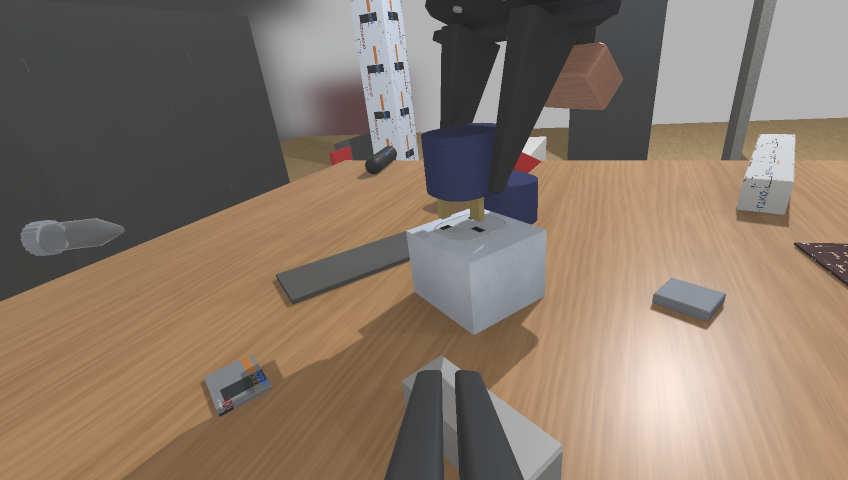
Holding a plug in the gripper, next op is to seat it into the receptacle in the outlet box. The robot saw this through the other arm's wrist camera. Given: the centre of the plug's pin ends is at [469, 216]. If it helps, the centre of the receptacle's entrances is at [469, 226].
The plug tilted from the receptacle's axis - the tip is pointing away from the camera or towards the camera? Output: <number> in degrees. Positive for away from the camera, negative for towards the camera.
0
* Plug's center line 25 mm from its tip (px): [466, 175]
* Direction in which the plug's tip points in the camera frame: [0.11, 0.91, 0.41]
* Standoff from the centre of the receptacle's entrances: 6.4 mm
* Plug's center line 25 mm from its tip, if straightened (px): [466, 175]
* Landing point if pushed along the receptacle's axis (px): [469, 226]
